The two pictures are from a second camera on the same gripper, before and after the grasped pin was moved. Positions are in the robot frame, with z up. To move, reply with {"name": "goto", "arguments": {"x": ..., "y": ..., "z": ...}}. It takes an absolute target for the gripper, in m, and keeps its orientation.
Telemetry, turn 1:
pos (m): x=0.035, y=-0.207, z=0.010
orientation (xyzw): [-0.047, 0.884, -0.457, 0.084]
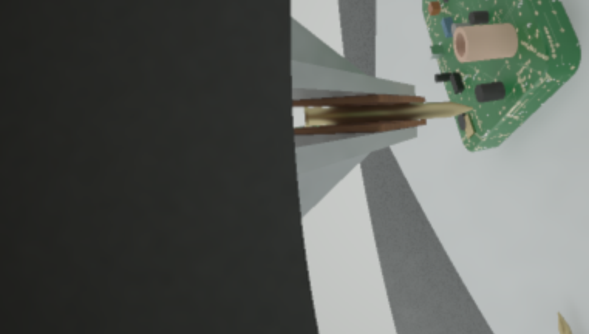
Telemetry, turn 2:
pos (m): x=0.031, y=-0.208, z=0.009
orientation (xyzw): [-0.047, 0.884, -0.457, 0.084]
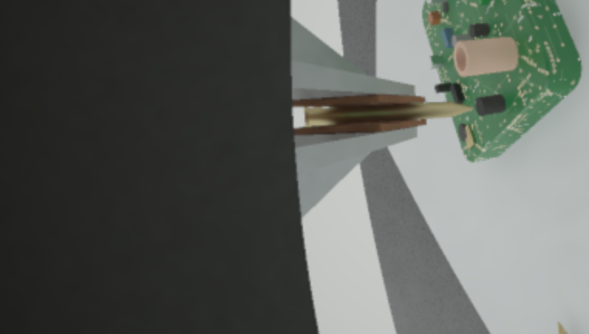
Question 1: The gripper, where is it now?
x=0.031, y=-0.208, z=0.009
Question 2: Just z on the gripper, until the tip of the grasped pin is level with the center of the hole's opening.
{"name": "goto", "arguments": {"x": 0.031, "y": -0.208, "z": 0.006}}
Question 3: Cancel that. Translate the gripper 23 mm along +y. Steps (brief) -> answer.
Now at x=0.031, y=-0.208, z=0.009
Move by x=0.000, y=0.023, z=0.000
x: 0.031 + 0.000 = 0.031
y: -0.208 + 0.023 = -0.185
z: 0.009 + 0.000 = 0.009
=> {"name": "goto", "arguments": {"x": 0.031, "y": -0.185, "z": 0.009}}
